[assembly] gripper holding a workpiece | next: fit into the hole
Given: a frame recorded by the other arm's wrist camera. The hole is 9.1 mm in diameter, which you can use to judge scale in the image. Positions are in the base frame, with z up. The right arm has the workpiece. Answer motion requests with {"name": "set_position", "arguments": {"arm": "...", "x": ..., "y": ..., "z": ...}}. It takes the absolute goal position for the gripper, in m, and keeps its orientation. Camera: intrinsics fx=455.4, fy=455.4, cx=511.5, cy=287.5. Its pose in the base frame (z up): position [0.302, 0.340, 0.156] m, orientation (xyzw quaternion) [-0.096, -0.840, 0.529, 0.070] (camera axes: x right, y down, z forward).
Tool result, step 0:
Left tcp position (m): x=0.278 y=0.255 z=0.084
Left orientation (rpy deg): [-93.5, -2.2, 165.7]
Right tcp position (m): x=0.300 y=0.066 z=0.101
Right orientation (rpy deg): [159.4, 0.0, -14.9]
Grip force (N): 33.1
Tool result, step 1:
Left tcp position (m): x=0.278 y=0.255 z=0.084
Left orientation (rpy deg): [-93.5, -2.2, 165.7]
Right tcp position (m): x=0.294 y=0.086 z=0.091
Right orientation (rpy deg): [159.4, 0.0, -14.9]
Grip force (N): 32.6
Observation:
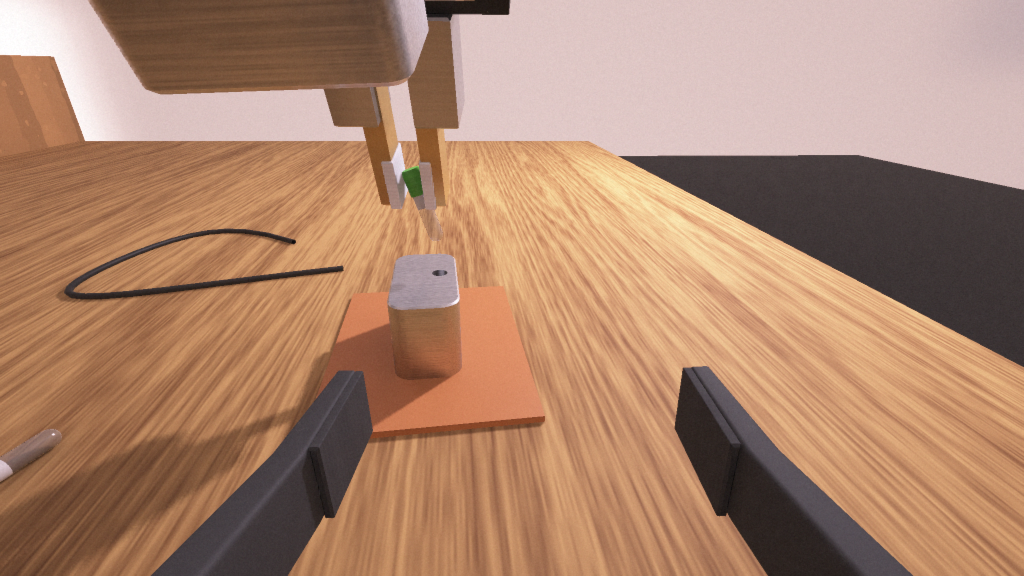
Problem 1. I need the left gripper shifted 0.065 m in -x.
{"name": "set_position", "arguments": {"arm": "left", "x": 0.213, "y": 0.255, "z": 0.084}}
